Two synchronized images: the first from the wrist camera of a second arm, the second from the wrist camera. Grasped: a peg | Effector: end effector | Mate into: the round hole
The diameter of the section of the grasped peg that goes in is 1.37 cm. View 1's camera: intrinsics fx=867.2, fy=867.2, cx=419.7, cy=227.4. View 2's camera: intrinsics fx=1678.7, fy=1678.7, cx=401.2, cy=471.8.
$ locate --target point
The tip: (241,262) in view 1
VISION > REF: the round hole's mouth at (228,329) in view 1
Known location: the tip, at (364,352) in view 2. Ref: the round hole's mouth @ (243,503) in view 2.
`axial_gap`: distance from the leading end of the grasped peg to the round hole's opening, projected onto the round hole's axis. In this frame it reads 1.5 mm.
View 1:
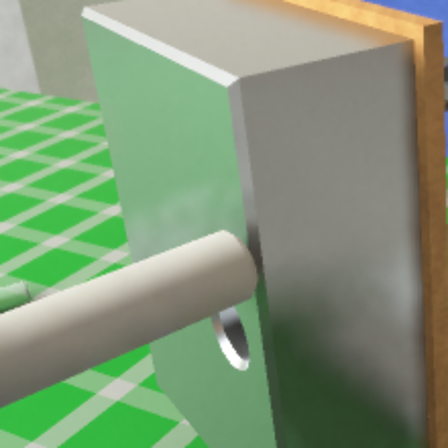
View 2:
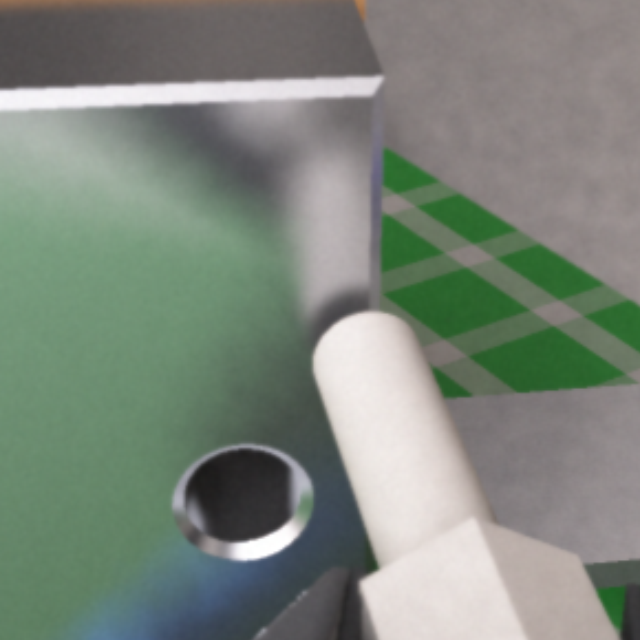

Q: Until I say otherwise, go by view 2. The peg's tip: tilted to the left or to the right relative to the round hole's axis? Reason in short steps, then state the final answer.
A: Tip at (364,352)
50 mm back along its center line: (464,610)
If it were straight, that would be at (433,605)
The difference has a component of 29.7 px to the right
At about 9.8 px/mm, that's 29.7 / 9.8 = 3.0 mm
Its tail end leans asin(3.0 / 50) = 3° that way, so its tip points to the left
Answer: left
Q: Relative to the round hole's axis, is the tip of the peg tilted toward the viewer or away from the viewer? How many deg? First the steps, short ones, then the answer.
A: If it were straight, the peg would be seen about 32° from end-on
It's seen about 34° from end-on
Its tail end leans 34 - 32 = 2° away from the viewer, so its tip points toward the viewer
Answer: toward, 2 degrees
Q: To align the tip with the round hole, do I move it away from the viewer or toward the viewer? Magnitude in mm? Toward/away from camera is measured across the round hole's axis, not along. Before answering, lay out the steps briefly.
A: View 2: tip at (364,352), round hole at (243,503)
View 1: tip at (241,262), round hole at (228,329)
Let g be the gap along the axis, d the offset away from view 2's camera, and s the offset to the right in view 2
s ≈ 19.1 mm
In view 2 it looks -16.6 mm out along the axis: 0.59 g + 0.8 d - 0.06 s = -16.6
In view 1 it looks -6.6 mm out along the axis: 0.95 g + 0.13 d - 0.28 s = -6.6
Solving: g = 1.5 mm, d = -20.4 mm
Answer: away, 20.4 mm
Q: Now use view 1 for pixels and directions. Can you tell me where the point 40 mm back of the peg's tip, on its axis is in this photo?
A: (23,351)
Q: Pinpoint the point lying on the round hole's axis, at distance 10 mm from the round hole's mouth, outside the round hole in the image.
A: (183,346)
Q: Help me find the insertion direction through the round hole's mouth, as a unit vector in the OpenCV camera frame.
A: [0.80, -0.29, 0.53]
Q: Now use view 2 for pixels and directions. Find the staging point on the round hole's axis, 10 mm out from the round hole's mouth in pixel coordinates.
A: (250,549)
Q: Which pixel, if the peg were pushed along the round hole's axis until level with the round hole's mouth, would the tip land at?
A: (362,346)
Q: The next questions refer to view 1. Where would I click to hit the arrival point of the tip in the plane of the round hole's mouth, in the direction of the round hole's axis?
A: (249,259)
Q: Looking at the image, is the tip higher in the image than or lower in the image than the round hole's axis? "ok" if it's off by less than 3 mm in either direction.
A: higher
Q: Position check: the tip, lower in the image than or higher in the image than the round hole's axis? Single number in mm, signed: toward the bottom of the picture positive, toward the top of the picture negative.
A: -11.5
